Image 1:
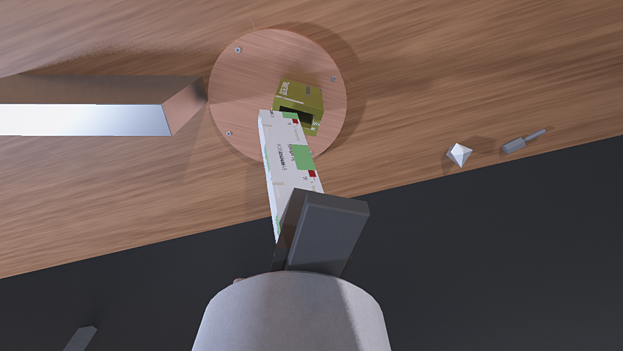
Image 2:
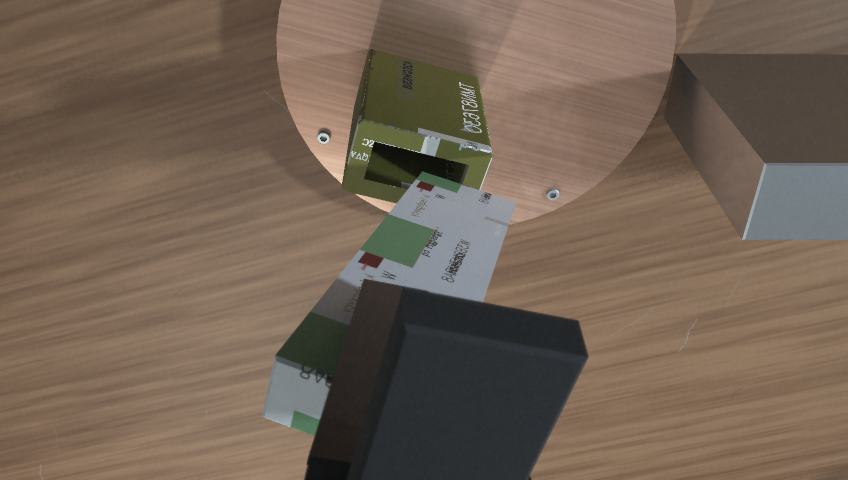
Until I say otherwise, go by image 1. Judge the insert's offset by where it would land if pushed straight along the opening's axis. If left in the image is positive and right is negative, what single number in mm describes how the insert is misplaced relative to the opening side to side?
+14.9 mm

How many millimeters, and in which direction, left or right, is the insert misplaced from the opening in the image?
14.9 mm, left

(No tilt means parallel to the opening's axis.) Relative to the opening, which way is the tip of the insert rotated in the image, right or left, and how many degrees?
Left, 16 degrees

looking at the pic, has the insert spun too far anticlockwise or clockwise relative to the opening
anticlockwise

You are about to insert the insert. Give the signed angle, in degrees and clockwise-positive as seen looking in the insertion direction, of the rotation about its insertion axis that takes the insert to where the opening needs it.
+2°

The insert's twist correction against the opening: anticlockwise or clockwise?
The twist correction is clockwise.

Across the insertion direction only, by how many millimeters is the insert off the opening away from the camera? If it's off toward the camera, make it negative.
-1.2 mm

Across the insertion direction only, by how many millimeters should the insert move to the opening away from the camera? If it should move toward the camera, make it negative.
+1.2 mm

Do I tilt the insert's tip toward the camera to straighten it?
No.

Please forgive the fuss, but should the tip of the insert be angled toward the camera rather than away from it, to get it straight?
No

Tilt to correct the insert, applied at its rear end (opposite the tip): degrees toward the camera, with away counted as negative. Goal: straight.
9°
